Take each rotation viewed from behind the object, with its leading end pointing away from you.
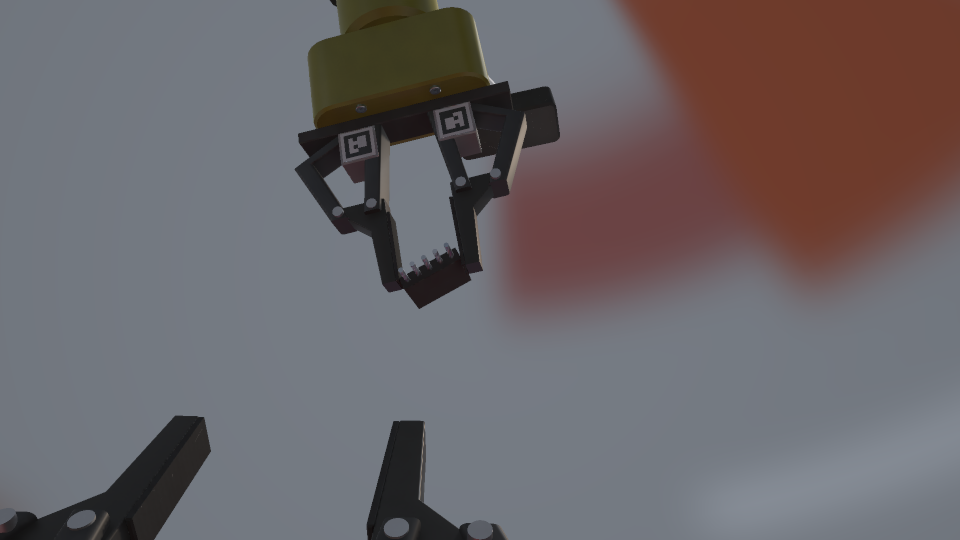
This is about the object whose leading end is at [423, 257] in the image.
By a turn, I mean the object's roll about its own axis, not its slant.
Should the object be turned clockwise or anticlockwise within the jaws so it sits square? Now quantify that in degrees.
17 degrees anticlockwise

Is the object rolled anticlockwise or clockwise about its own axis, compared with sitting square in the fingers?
clockwise
